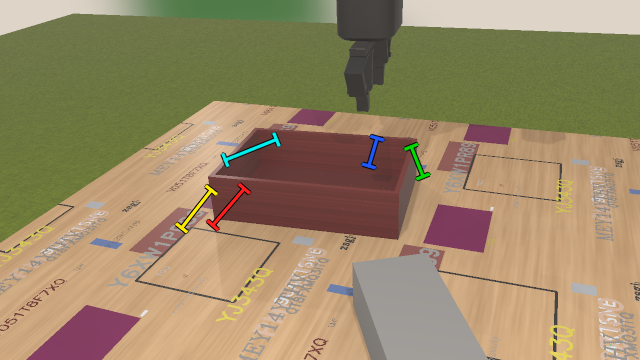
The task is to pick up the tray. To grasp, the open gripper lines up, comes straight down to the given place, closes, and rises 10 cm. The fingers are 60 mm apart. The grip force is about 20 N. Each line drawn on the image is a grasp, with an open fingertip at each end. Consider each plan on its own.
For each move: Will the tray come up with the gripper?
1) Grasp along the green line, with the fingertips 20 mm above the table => No
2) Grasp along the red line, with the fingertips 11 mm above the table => Yes
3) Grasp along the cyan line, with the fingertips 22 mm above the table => No
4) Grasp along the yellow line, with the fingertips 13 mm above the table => No
